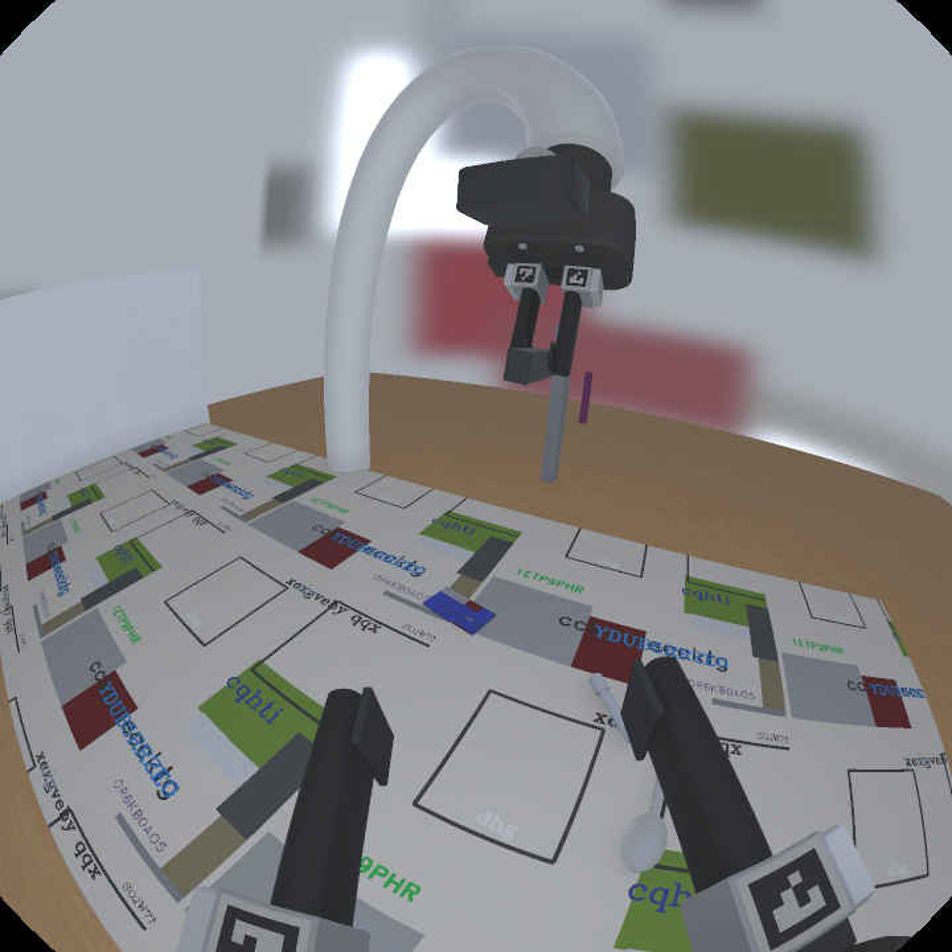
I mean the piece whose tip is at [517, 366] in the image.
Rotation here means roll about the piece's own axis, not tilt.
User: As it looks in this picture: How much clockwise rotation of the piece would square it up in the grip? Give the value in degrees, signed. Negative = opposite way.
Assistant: -5
